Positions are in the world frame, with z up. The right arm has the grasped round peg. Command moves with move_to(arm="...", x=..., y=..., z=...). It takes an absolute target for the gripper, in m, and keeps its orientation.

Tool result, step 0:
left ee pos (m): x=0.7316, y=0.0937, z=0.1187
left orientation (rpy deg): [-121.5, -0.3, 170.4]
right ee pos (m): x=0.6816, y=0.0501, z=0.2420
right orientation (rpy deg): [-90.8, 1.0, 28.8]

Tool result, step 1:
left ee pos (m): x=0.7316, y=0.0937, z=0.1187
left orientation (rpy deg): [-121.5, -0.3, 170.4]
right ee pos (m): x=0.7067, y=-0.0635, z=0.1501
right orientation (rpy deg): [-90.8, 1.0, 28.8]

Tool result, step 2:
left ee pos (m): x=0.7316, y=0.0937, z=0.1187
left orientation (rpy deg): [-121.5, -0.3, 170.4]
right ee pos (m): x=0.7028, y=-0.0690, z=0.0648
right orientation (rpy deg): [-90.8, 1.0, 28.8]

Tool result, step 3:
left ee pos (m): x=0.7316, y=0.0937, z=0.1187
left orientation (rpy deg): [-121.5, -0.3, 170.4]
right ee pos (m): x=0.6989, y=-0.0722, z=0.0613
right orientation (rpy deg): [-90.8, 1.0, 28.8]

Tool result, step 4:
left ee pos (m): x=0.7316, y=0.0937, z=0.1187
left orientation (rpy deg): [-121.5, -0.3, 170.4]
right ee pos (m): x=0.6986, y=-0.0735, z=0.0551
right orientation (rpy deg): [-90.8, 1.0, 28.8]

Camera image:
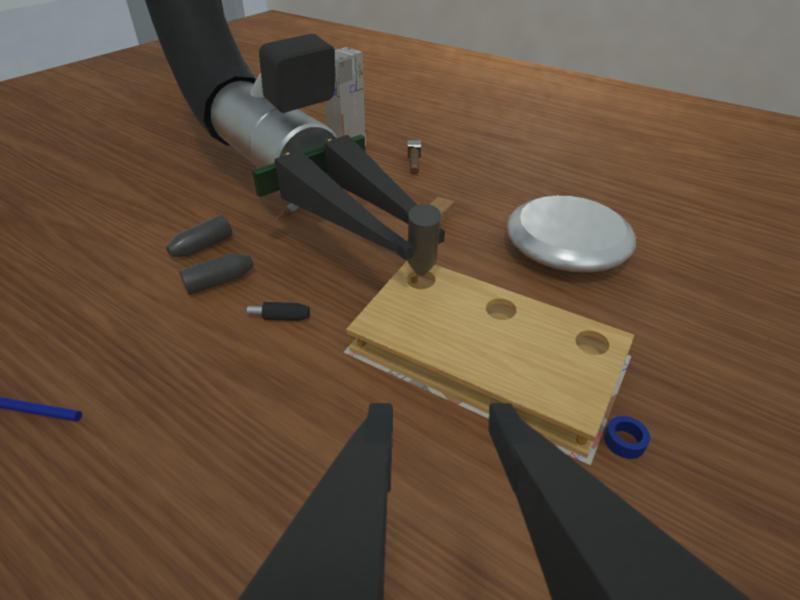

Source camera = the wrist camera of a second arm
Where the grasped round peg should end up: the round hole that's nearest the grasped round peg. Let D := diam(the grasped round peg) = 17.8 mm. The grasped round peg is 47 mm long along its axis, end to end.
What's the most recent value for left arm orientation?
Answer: [-121.5, -0.3, 170.4]
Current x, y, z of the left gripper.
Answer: x=0.7316, y=0.0937, z=0.1187
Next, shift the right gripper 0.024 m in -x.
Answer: move_to(arm="right", x=0.6746, y=-0.0735, z=0.0551)
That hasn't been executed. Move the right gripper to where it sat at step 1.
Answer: move_to(arm="right", x=0.7067, y=-0.0635, z=0.1501)
